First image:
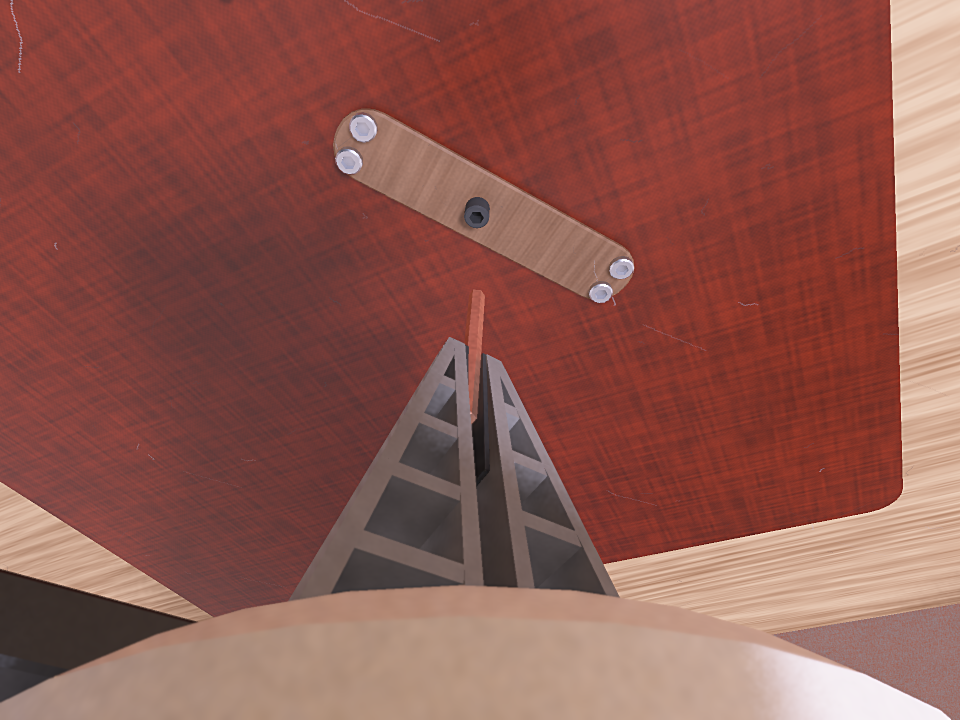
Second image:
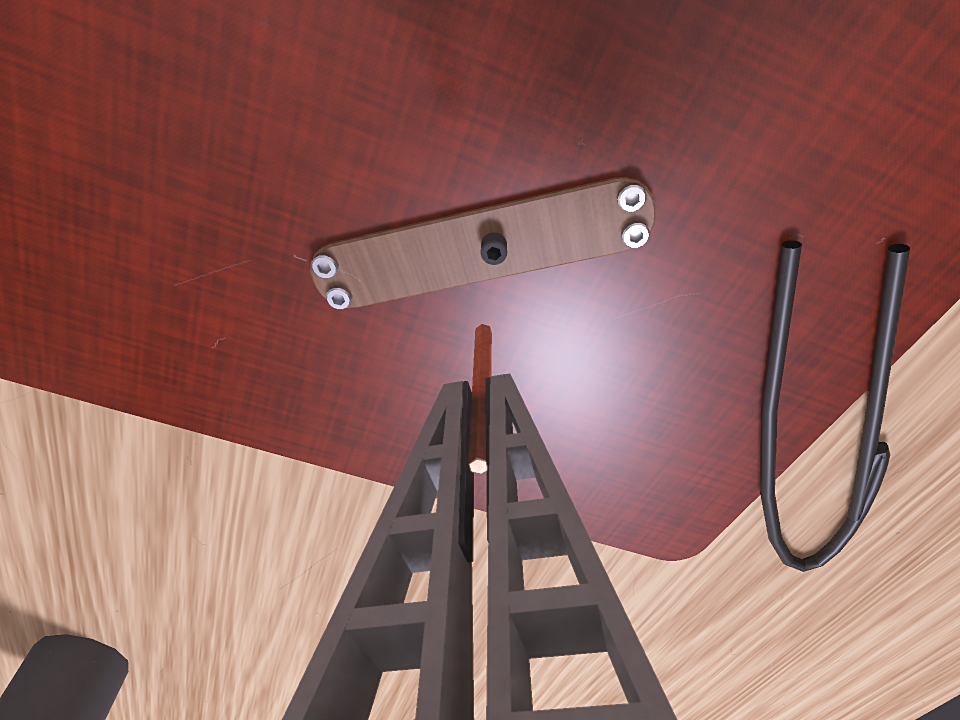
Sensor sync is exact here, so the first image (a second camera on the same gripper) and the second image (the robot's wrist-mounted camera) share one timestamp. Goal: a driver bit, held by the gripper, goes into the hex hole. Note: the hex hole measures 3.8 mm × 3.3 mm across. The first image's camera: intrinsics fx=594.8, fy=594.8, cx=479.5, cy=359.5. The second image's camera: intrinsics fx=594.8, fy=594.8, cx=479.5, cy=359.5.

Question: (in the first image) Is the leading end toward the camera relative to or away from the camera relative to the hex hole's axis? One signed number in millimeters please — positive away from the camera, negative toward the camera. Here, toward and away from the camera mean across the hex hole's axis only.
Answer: 1
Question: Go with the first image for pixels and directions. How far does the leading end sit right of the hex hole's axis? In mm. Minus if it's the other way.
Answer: 2
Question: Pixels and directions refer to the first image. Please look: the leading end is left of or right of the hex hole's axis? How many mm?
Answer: Right, 2 mm
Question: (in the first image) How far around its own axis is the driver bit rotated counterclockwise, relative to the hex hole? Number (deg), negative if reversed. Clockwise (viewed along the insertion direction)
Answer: -1
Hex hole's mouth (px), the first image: (476, 217)
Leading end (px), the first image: (477, 294)
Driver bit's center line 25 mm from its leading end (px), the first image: (470, 373)
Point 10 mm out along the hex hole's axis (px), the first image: (474, 237)
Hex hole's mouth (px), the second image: (493, 253)
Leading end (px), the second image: (483, 330)
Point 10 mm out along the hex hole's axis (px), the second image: (493, 273)
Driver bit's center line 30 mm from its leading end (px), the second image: (480, 436)
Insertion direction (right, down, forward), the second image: [0.02, -0.59, 0.80]
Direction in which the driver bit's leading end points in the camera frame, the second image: [0.02, -0.59, 0.80]
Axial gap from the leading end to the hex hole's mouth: 33 mm
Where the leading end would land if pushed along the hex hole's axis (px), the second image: (486, 255)
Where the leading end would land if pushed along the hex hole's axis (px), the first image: (483, 221)
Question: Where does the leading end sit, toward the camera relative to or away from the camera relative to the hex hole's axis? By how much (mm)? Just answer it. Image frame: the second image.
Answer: 0 mm
